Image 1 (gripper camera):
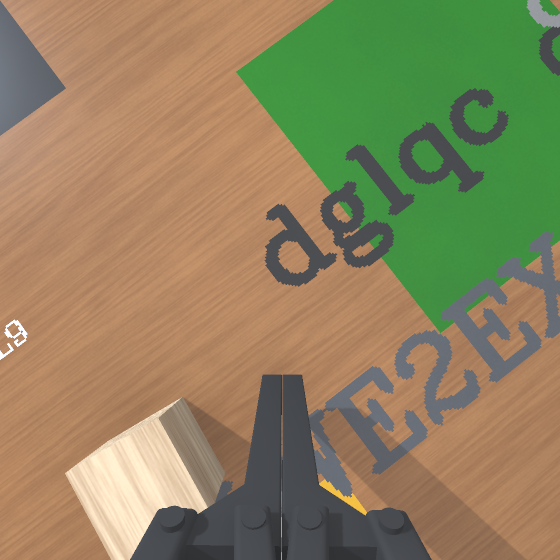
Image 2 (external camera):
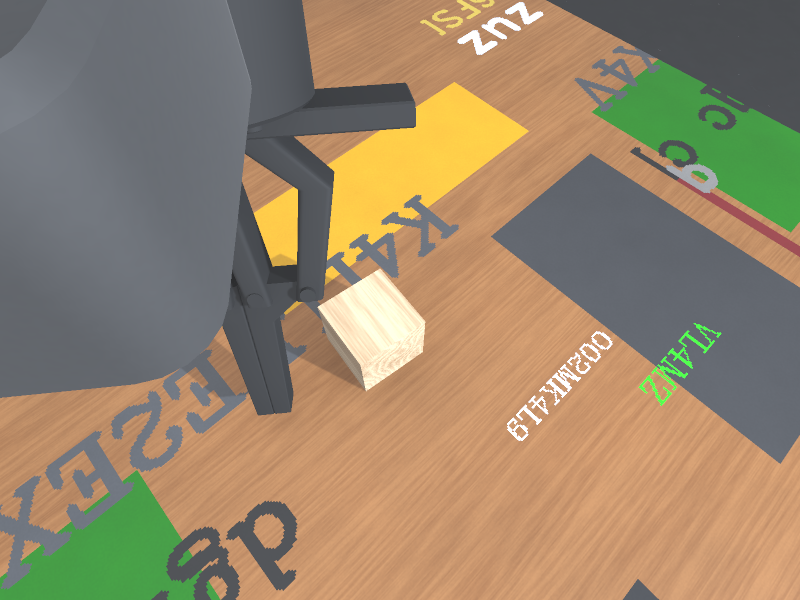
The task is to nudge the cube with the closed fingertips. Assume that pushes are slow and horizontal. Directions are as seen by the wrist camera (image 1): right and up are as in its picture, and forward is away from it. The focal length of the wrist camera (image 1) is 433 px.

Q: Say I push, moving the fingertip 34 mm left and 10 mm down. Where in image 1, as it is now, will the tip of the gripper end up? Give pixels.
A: (168, 421)

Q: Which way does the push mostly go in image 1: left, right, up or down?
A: left

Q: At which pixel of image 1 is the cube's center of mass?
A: (153, 472)

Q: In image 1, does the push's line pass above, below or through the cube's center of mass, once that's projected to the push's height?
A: Above it

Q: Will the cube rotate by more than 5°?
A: Yes.

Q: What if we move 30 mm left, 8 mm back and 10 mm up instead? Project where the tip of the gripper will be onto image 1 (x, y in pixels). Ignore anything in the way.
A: (175, 360)
